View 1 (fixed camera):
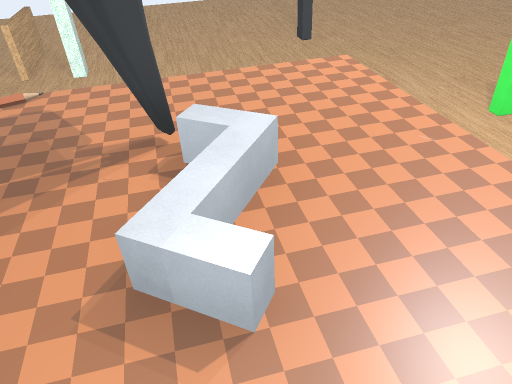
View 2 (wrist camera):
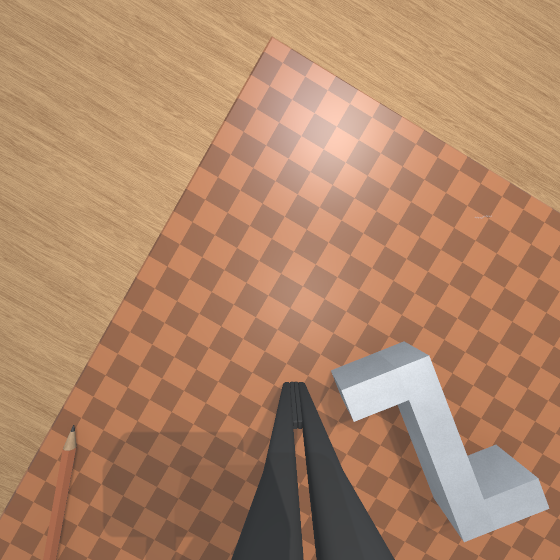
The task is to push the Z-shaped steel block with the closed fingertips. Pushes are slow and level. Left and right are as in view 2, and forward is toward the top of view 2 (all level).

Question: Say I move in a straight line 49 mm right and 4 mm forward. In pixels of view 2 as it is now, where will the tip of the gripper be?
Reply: (370, 378)

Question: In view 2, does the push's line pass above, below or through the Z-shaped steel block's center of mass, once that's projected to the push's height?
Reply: Above it

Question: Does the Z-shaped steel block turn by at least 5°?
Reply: Yes

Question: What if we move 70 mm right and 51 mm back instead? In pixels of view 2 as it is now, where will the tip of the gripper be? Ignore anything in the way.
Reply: (401, 461)
